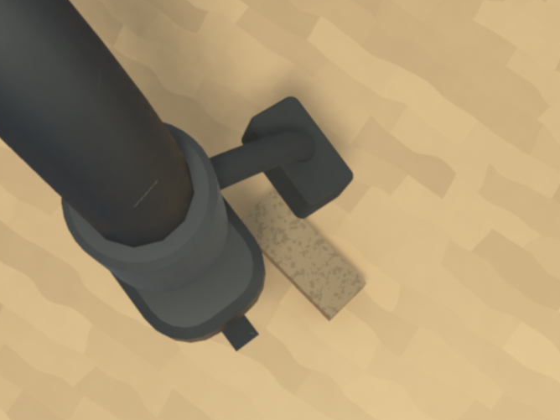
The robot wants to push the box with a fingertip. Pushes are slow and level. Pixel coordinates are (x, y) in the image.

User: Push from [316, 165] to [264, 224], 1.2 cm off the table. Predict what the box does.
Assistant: It slides, and turns counterclockwise by about 25° (seen from above).
